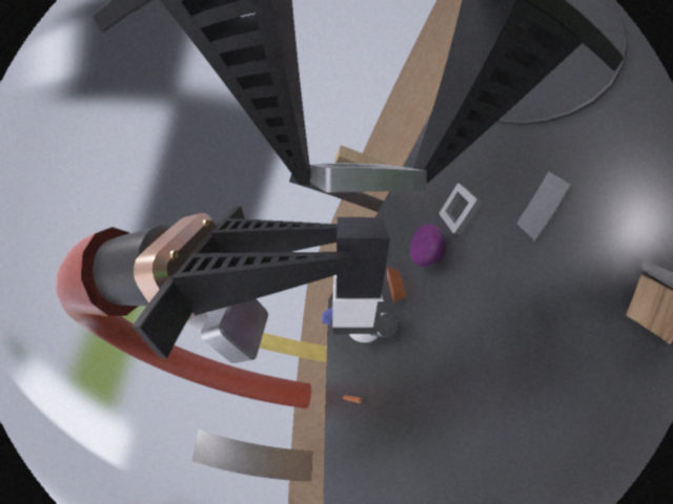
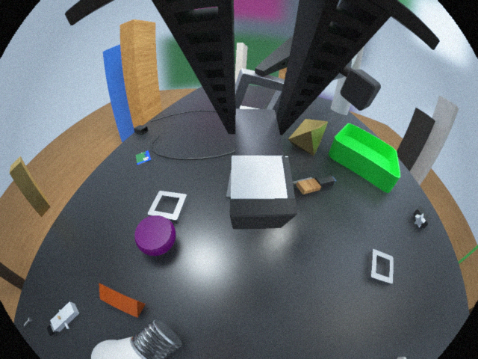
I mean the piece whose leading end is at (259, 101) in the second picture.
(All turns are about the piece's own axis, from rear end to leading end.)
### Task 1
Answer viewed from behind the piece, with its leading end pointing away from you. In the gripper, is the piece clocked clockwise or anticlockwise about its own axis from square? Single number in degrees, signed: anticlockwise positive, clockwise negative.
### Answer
+17
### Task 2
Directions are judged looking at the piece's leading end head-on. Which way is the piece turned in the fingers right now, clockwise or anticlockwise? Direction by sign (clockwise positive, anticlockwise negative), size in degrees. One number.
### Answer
+17
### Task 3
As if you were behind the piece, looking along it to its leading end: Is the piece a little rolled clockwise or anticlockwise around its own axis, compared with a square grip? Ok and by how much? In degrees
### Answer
anticlockwise, 17°
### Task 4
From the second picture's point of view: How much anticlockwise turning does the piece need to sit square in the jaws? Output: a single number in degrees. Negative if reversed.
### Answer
+17
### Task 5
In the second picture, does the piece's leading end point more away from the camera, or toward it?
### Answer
toward
